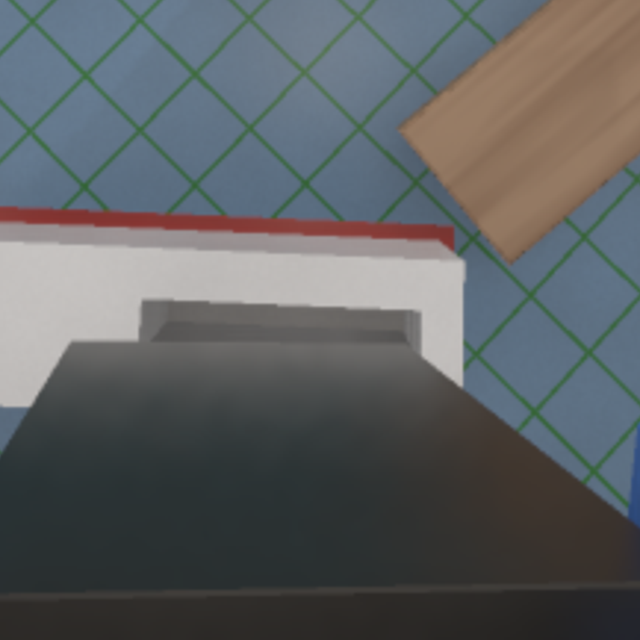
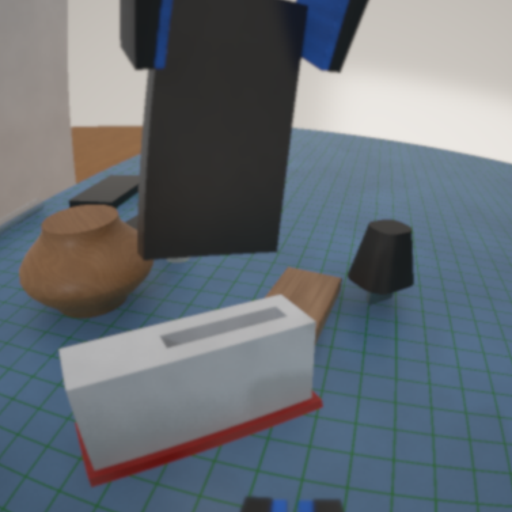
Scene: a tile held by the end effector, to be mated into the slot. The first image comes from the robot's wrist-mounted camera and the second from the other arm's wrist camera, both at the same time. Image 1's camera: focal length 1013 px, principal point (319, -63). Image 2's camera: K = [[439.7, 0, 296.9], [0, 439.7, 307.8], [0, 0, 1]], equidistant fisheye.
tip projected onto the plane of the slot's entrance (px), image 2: (214, 329)
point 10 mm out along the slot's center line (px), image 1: (277, 348)

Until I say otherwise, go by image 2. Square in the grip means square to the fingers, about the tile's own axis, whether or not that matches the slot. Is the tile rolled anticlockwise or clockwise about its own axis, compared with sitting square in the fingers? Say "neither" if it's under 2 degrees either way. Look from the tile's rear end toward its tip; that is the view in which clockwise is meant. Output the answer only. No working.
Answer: neither
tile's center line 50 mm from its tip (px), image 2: (228, 56)

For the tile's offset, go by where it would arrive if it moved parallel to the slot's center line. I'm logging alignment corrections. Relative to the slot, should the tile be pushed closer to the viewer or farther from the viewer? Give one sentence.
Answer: It should be pushed farther from the viewer.
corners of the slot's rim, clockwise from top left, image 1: (141, 298), (422, 310), (420, 368), (137, 356)
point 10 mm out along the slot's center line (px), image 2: (223, 294)
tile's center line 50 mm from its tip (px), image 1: (288, 537)

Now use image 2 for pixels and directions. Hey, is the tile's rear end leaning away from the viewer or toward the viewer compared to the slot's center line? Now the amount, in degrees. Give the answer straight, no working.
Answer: away, 4 degrees

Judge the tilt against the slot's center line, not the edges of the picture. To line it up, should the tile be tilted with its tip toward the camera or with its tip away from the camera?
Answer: Tilt it 4° with its tip away from the camera.

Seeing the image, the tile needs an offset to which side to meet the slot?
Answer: The right

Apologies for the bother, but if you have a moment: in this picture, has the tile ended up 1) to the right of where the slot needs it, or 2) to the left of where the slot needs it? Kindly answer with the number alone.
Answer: 2

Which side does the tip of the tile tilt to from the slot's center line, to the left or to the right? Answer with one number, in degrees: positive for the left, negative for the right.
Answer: 6
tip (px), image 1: (240, 375)
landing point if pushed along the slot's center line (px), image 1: (253, 336)
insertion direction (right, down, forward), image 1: [0.00, 0.20, 0.98]
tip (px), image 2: (209, 252)
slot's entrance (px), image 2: (225, 325)
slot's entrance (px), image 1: (280, 333)

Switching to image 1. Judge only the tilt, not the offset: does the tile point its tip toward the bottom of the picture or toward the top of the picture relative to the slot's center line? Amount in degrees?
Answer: down, 1 degree
